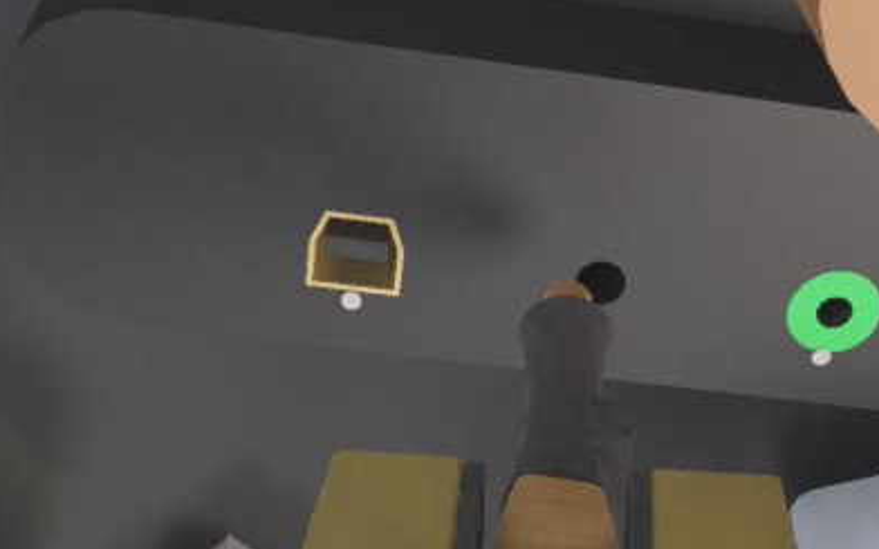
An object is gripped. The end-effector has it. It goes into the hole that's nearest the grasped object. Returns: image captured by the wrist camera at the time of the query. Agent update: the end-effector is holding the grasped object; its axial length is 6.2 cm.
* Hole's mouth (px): (600, 283)
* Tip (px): (568, 299)
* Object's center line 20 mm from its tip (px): (560, 427)
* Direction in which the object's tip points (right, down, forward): [0.04, -0.66, 0.75]
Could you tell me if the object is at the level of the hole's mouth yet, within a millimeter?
No
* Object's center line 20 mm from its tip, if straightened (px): (578, 425)
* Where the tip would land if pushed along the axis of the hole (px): (564, 246)
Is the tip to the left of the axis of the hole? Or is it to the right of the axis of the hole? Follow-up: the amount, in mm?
Left, 3 mm
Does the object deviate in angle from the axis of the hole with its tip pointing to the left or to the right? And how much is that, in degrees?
Right, 4°
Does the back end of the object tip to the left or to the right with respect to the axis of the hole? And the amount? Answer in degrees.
Left, 4°
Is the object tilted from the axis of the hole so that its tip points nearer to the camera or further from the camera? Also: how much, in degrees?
0°
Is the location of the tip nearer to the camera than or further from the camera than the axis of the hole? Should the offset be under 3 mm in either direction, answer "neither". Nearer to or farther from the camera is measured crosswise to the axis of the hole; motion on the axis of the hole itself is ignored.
Nearer
